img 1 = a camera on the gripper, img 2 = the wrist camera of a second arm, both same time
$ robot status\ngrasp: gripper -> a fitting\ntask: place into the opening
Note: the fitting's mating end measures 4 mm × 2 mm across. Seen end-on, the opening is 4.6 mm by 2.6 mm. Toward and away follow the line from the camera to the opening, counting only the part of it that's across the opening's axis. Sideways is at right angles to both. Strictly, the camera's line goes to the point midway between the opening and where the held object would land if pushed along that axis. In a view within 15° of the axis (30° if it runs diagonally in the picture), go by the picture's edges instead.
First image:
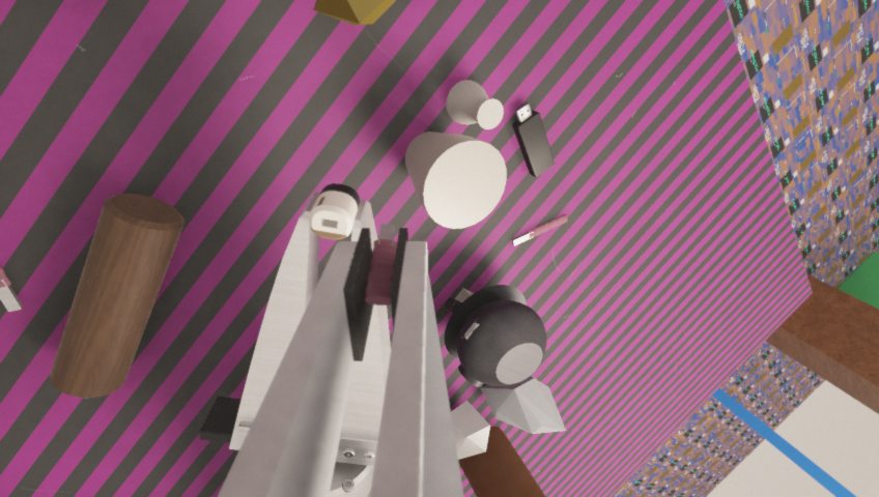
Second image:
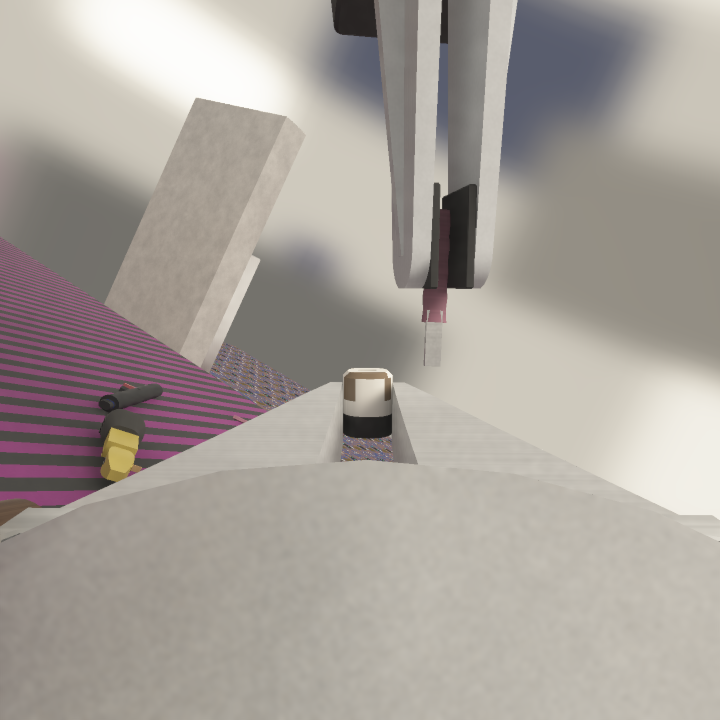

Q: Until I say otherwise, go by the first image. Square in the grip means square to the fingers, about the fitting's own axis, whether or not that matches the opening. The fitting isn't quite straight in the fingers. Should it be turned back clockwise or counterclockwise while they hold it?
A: It should be turned back counterclockwise, 8.0 degrees.

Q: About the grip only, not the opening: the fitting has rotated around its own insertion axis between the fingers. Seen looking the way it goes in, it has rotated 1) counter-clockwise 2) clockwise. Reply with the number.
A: 2

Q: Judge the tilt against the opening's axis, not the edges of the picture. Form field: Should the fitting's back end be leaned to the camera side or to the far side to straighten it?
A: The back end should be leaned 8.1° to the far side.

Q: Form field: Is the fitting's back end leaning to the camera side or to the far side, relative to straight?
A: The back end leans 8.1° to the camera side.

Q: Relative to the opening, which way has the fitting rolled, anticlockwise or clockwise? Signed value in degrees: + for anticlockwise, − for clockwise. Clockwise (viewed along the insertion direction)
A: +3.0

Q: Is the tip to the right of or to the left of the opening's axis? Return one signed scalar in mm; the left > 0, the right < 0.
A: -16

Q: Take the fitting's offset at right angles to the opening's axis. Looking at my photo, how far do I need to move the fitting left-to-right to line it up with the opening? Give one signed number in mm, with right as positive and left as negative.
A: -16 mm

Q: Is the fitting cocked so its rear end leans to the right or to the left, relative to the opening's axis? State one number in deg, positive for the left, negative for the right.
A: -0.9

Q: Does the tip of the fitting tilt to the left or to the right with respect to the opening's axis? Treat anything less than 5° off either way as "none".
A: none
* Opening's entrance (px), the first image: [329, 223]
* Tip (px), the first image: [387, 227]
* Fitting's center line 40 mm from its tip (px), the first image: [379, 300]
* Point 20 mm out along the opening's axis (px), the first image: [312, 262]
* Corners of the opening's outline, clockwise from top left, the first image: [321, 218], [337, 221], [337, 228], [321, 226]
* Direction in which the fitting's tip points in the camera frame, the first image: [-0.06, -0.42, 0.91]
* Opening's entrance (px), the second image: [367, 370]
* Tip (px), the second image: [431, 366]
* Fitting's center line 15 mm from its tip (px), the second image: [434, 307]
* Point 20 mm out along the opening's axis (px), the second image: [367, 290]
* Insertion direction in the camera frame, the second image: [0.00, 0.99, 0.14]
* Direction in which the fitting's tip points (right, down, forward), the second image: [-0.04, 1.00, 0.00]
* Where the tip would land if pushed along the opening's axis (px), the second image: [431, 369]
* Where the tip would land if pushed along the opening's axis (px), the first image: [388, 226]
